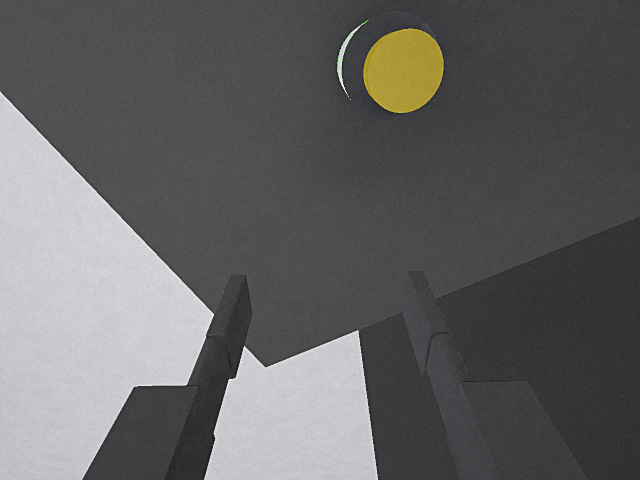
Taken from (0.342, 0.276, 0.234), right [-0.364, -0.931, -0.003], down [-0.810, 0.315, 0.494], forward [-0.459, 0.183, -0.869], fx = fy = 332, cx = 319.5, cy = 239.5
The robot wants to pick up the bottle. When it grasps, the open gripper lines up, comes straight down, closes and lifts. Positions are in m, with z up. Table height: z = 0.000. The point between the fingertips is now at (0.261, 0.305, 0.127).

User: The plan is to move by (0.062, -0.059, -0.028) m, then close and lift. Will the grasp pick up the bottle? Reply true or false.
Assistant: false

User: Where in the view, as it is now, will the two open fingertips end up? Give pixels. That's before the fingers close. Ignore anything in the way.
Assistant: (330, 75) and (504, 69)

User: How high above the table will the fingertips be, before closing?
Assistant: 0.100 m

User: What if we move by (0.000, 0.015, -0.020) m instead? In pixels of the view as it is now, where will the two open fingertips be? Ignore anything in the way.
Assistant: (229, 276) and (363, 273)

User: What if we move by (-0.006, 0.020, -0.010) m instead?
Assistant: (220, 302) and (359, 299)
